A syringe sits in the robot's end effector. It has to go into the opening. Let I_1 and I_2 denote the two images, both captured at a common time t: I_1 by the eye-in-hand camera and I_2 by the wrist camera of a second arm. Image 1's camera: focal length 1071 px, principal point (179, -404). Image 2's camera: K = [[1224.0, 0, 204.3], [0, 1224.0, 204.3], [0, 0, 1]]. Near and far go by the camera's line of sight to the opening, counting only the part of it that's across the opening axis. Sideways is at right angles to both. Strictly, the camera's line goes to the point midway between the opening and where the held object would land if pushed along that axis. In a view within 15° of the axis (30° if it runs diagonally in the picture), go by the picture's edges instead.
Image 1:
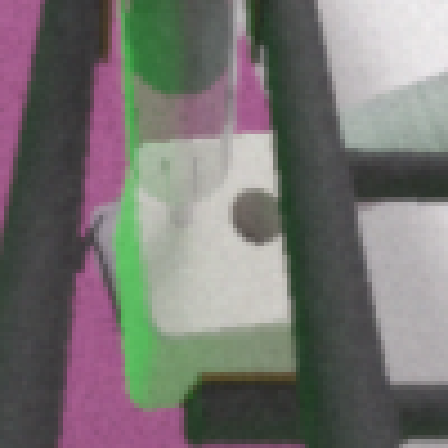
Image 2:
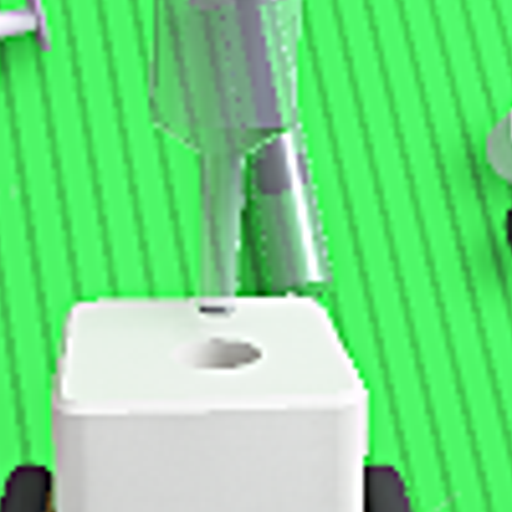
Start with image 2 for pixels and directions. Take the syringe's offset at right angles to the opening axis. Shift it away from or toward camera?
Toward
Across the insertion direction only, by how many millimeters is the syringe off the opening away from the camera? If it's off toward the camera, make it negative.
+12 mm
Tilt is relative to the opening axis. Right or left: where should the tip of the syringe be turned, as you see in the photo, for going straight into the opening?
right
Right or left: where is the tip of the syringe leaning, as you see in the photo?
left
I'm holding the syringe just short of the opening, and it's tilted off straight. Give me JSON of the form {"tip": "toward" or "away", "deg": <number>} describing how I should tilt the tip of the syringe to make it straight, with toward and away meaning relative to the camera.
{"tip": "away", "deg": 7.2}
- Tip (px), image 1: (180, 215)
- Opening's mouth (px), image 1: (257, 215)
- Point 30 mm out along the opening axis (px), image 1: (294, 117)
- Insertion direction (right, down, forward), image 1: [-0.12, 0.79, 0.60]
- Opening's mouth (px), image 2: (216, 353)
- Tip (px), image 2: (216, 310)
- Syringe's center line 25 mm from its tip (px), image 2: (224, 65)
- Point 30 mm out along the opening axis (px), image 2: (213, 29)
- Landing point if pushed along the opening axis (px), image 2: (216, 314)
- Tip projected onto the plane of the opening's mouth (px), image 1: (180, 217)
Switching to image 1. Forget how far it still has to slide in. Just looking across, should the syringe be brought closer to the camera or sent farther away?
farther away
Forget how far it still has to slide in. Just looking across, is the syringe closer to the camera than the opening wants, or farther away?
closer
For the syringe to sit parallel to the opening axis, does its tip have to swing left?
Yes
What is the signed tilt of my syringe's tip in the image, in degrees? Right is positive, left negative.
7.4°
